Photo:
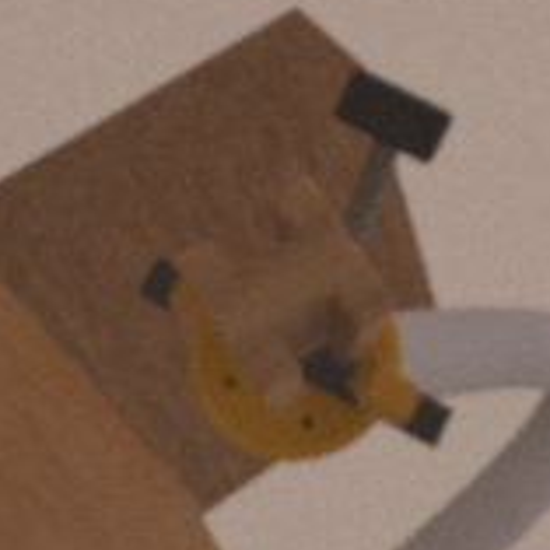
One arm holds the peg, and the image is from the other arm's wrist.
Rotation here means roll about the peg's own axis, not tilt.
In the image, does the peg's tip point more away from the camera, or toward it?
Toward

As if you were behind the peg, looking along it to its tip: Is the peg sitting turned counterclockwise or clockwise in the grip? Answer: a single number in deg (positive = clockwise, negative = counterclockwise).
-28

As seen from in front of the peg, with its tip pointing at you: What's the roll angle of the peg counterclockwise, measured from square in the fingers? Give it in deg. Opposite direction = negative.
-28

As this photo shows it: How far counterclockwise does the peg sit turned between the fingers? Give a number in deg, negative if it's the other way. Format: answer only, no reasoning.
-28

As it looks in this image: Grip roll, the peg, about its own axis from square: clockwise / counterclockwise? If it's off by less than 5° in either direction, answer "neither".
Clockwise
